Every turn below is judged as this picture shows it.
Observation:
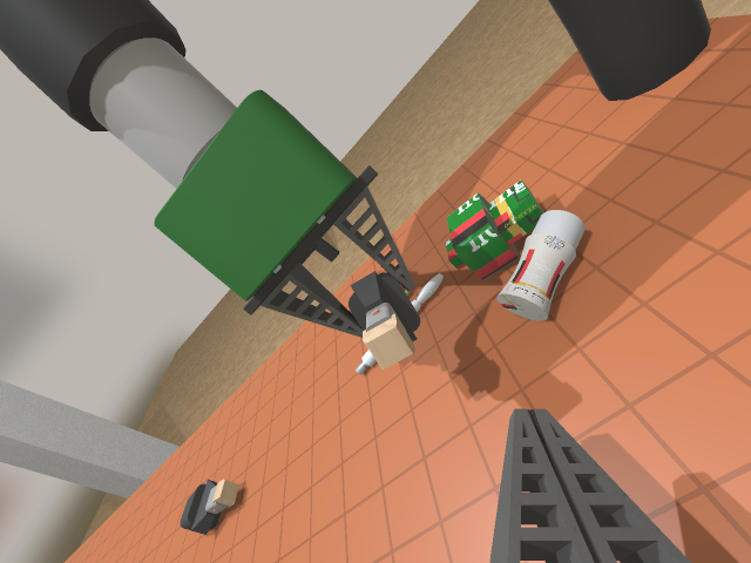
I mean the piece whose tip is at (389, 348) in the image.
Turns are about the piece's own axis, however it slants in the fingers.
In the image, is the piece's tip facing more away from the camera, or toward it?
Toward

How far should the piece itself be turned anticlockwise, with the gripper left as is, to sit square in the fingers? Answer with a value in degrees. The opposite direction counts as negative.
+16.0

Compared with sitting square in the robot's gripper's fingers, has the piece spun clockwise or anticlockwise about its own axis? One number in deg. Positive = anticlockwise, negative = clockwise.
-16.0
